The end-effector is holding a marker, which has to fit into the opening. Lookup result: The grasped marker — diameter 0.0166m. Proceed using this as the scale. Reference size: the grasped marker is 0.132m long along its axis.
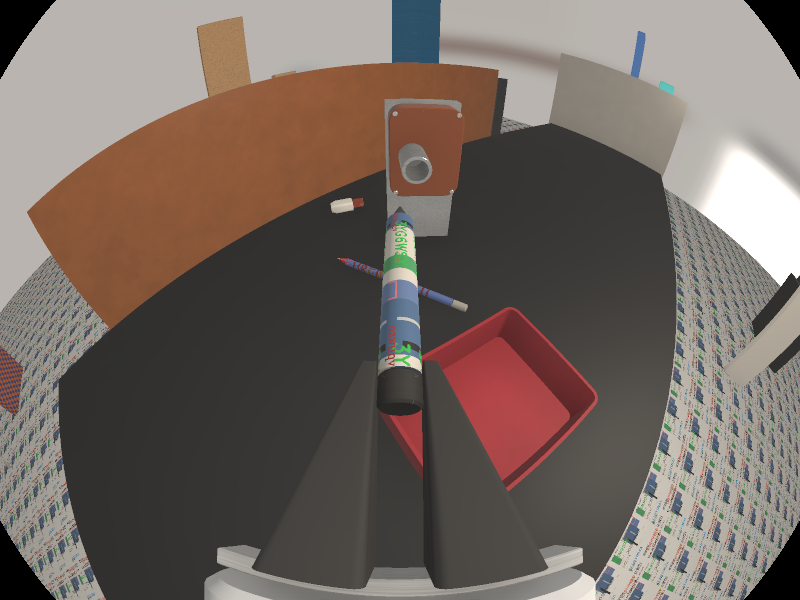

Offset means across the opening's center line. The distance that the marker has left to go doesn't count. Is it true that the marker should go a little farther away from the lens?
No

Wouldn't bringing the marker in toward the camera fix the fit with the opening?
Yes

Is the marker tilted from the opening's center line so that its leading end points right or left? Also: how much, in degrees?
4° right

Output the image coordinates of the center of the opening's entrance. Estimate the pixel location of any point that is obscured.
[417, 170]

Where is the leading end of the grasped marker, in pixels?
[400, 207]

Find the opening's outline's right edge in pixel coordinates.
[428, 168]

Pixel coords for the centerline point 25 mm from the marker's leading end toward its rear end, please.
[400, 228]

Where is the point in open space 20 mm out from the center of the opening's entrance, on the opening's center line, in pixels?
[420, 181]

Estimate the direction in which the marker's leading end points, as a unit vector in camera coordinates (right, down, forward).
[0.00, -0.75, 0.66]

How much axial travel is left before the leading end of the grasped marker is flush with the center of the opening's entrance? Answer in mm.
46.3 mm

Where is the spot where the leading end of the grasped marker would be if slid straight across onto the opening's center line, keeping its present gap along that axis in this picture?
[426, 197]

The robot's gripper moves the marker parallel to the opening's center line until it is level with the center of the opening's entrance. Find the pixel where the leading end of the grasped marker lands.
[395, 179]
